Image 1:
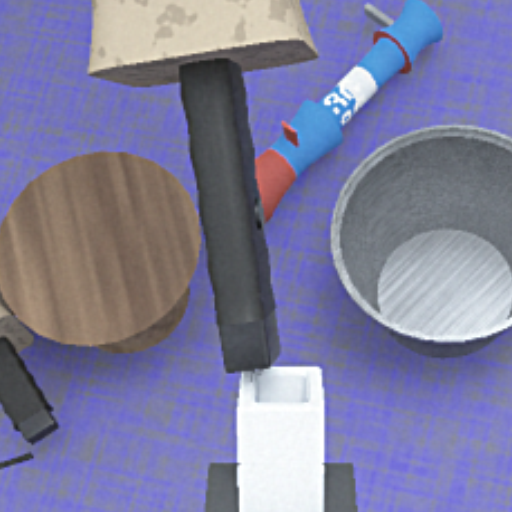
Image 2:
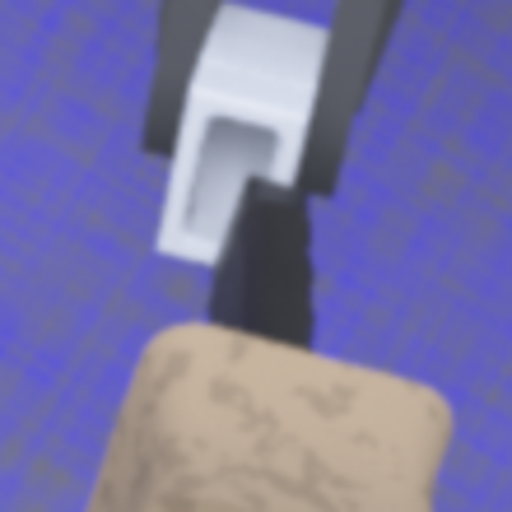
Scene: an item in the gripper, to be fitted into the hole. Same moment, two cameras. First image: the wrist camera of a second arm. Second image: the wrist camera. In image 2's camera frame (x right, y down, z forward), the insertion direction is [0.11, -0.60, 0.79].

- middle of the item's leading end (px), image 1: (254, 363)
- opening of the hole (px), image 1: (281, 385)
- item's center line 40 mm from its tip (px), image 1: (203, 19)
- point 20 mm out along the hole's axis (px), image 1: (280, 222)
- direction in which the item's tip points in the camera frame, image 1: [0.14, 0.95, 0.28]
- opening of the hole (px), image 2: (230, 187)
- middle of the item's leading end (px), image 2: (259, 231)
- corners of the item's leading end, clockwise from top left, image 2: (248, 172), (308, 190), (270, 286), (211, 270)
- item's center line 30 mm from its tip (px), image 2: (259, 446)
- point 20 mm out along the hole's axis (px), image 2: (202, 282)
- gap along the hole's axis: 2.2 mm
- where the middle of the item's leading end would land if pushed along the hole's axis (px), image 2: (261, 221)
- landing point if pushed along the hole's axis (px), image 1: (254, 379)
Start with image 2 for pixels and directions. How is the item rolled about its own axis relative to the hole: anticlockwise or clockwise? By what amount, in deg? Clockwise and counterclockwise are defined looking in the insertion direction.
clockwise, 6.4°
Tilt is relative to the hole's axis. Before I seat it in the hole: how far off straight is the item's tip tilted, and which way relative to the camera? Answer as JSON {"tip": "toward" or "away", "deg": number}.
{"tip": "toward", "deg": 8.3}
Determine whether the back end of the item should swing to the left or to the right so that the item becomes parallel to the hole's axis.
left
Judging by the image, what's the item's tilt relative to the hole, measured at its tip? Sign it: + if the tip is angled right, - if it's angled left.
-8.1°
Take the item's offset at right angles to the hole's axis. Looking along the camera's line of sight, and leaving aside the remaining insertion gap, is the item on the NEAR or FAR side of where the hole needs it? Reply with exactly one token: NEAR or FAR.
FAR
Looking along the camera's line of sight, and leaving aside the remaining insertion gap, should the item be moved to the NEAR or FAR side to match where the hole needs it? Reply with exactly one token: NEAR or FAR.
NEAR
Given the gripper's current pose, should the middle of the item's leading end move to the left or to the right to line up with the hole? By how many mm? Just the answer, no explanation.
left, 3.4 mm
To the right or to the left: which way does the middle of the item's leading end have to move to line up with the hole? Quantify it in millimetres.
left, 3.4 mm
